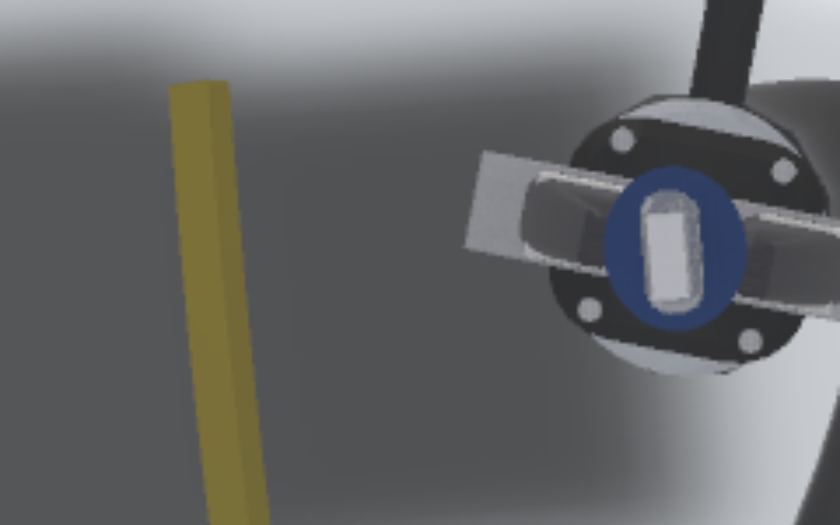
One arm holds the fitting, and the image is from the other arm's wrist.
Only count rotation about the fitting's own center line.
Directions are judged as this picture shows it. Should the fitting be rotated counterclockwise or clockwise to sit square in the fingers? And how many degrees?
clockwise, 16°
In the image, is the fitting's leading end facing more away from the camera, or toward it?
toward
